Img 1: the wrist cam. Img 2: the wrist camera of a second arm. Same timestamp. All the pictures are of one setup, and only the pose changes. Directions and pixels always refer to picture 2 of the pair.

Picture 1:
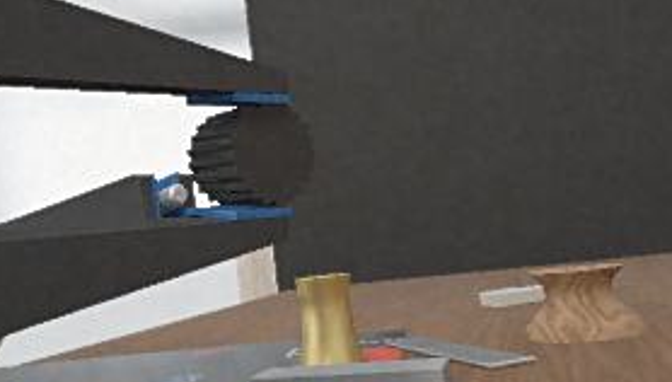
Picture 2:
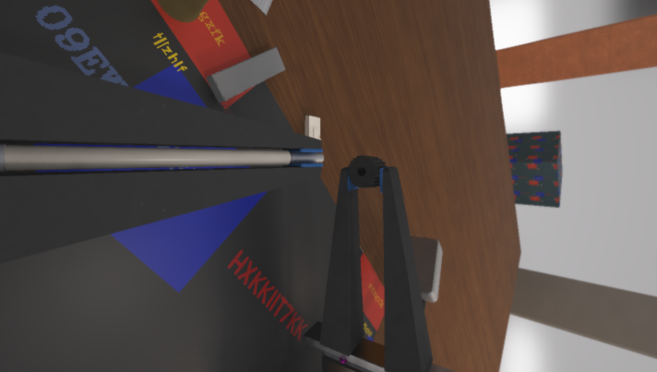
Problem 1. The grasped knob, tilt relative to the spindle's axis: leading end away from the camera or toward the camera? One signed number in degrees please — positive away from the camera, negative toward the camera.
-10.4

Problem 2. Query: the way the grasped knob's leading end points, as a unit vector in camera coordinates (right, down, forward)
[-0.62, -0.05, -0.78]

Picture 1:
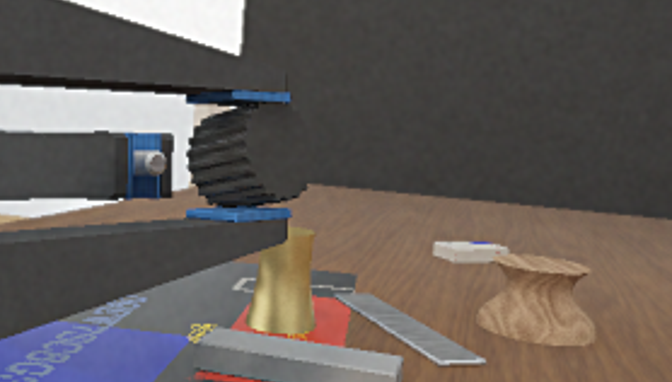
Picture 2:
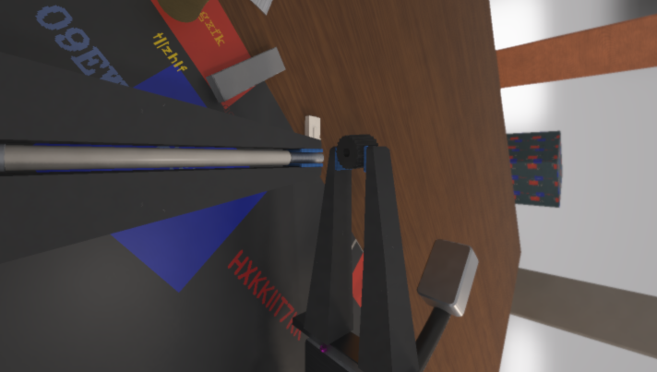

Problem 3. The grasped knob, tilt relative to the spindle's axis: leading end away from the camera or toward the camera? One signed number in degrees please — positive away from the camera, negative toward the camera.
8.9

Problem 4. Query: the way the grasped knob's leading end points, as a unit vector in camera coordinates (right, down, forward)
[-0.84, 0.08, -0.53]

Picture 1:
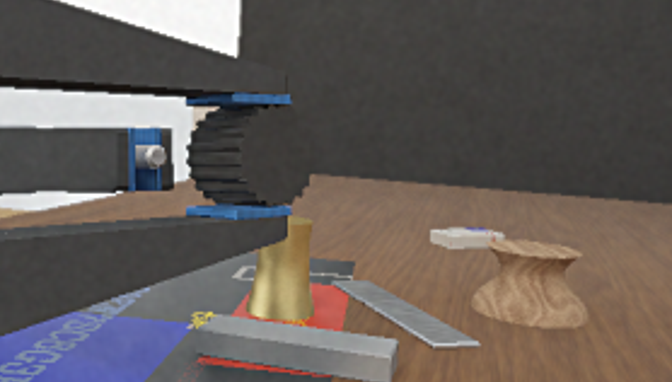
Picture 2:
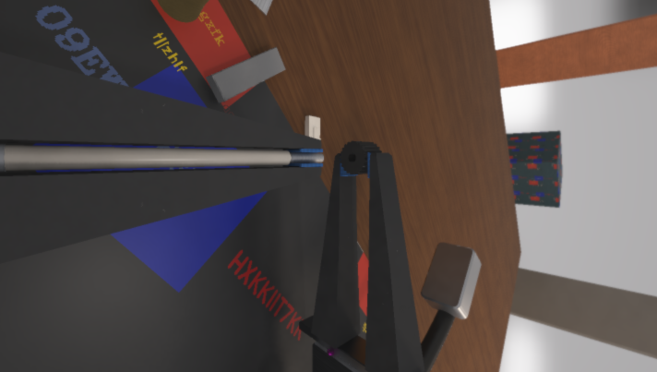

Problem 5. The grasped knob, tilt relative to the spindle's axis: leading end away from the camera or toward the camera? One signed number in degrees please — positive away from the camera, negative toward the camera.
0.0

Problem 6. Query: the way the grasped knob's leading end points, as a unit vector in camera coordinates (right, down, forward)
[-0.75, 0.00, -0.66]

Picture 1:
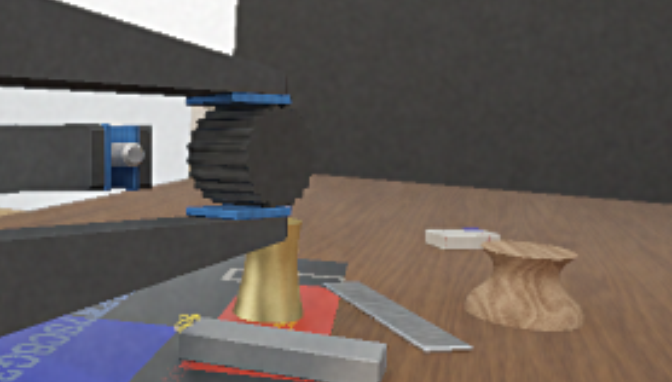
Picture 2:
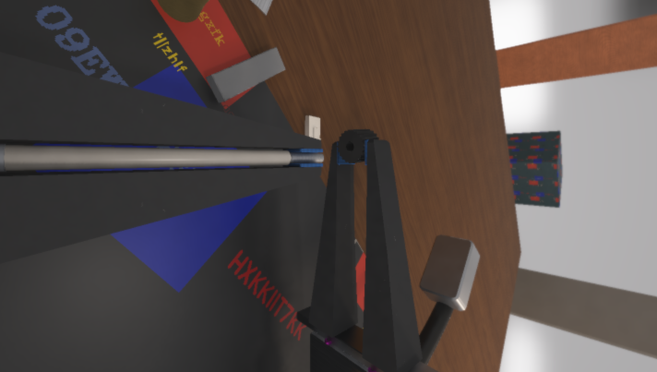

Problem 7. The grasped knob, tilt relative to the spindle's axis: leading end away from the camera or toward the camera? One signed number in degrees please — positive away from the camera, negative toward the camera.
-1.9

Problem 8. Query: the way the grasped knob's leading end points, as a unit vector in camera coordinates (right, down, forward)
[-0.73, 0.09, -0.68]

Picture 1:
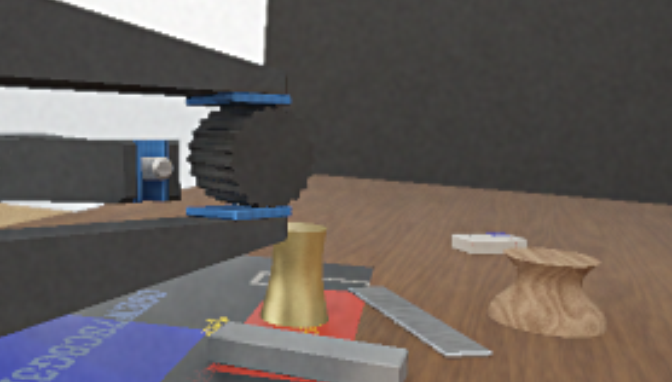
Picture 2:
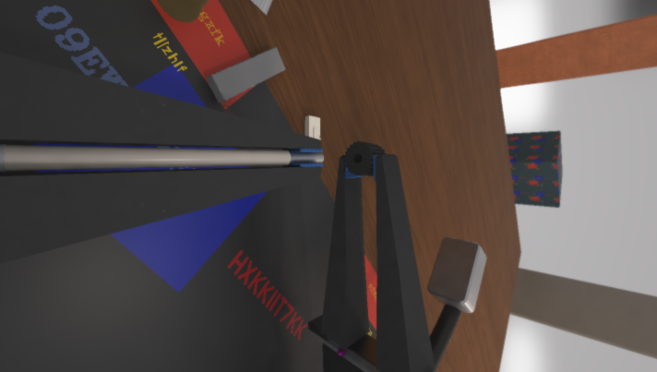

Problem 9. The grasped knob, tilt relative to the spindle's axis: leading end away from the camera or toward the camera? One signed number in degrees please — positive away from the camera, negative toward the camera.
-3.4

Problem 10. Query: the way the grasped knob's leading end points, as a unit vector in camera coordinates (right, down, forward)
[-0.71, -0.08, -0.70]

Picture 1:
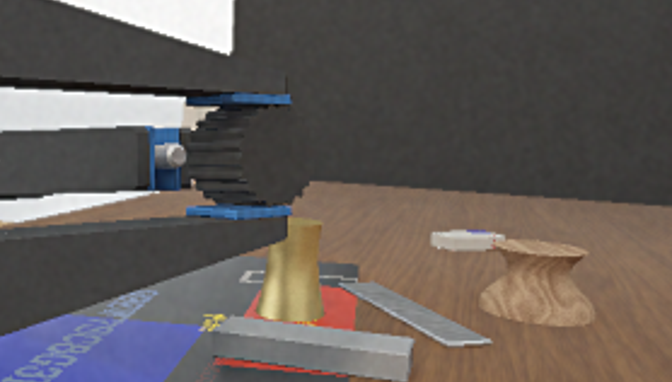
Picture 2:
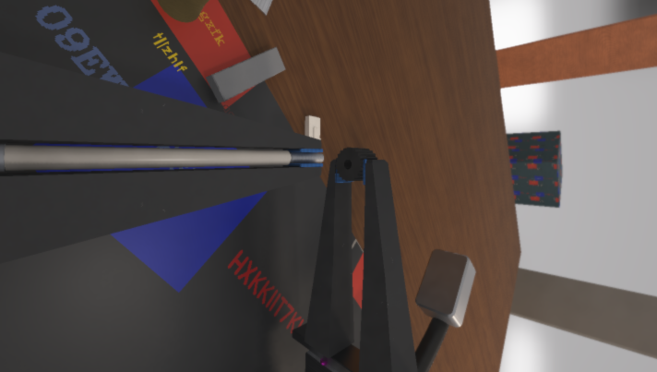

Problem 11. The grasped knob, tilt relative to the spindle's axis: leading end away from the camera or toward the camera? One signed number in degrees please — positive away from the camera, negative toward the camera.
-0.9

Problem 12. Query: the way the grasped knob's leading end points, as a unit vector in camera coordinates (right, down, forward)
[-0.74, -0.02, -0.67]
